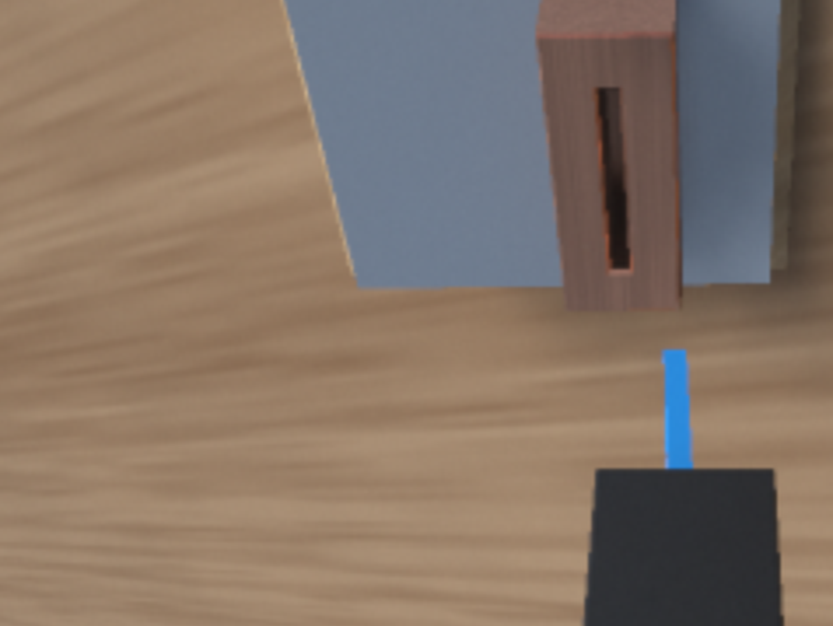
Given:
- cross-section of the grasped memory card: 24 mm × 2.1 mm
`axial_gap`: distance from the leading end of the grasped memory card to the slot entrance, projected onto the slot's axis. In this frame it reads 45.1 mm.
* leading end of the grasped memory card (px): (676, 446)
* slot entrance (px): (614, 186)
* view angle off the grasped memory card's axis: 41 degrees
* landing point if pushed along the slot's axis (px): (680, 193)

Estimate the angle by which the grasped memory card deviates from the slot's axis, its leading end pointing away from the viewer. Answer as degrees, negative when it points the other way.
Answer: 2

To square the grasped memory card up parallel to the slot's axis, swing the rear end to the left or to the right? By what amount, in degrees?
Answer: 2 degrees left

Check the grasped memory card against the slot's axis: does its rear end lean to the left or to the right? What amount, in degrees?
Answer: 2 degrees right

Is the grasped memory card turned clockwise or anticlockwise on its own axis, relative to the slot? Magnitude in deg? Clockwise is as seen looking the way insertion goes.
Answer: 1 degree clockwise
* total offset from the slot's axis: 8.1 mm
